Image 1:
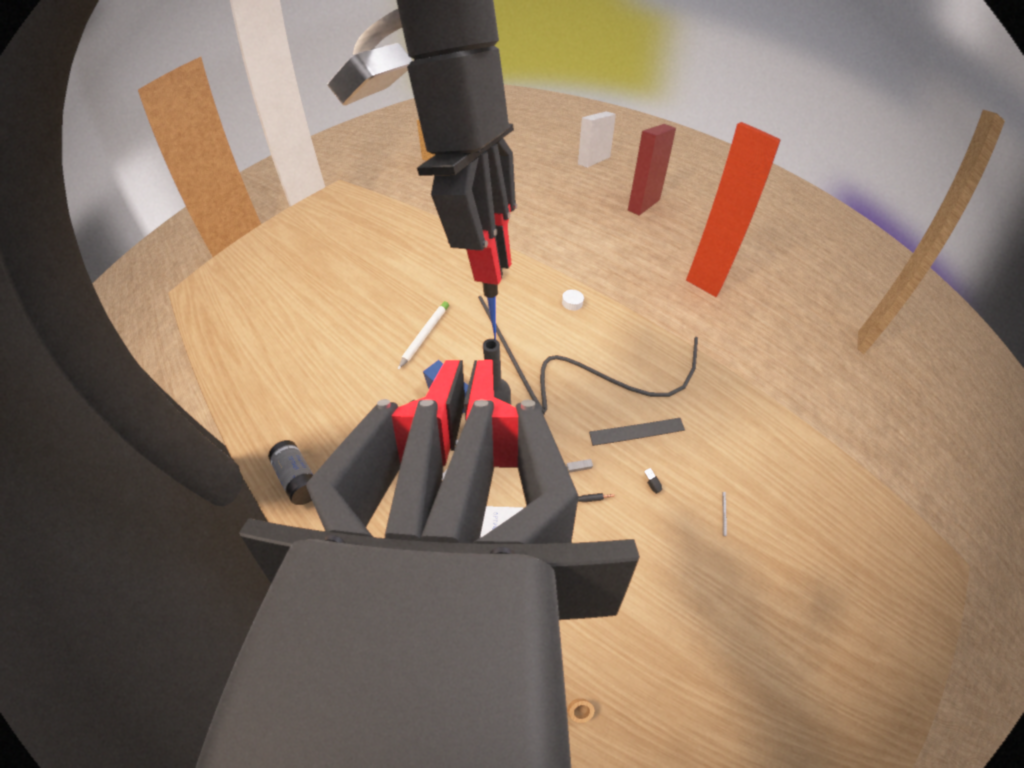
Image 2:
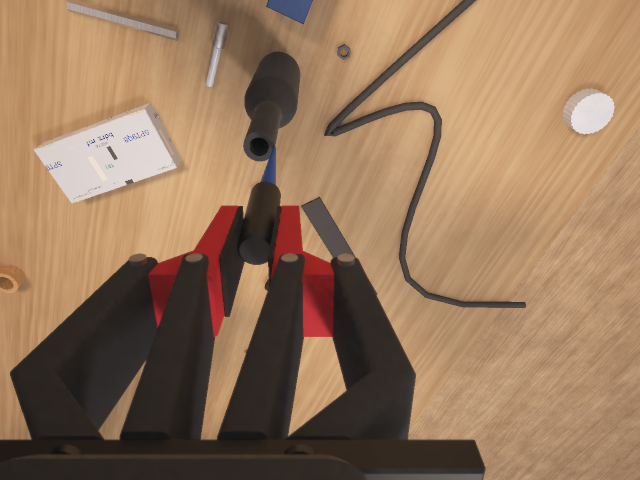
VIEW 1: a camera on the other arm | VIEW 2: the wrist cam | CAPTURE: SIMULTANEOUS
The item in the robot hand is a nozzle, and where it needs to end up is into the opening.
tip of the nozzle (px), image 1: x=495, y=338
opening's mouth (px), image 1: x=491, y=344
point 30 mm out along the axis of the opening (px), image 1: x=489, y=322
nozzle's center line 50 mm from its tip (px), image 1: x=491, y=298
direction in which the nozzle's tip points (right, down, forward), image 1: [0.03, 0.59, 0.81]
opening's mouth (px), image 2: x=259, y=146
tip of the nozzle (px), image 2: x=274, y=148
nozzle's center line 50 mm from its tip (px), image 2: x=266, y=189
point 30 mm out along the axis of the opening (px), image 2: x=252, y=170
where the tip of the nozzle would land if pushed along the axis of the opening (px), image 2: x=274, y=148
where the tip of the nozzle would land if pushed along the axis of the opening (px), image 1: x=495, y=339

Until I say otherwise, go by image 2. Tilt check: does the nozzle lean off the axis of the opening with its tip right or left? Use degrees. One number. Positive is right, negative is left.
0.0

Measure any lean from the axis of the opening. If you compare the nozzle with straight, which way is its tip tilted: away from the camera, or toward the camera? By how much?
Away from the camera, 1.6 degrees

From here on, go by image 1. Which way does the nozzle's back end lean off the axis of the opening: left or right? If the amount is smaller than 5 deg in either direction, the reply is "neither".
neither
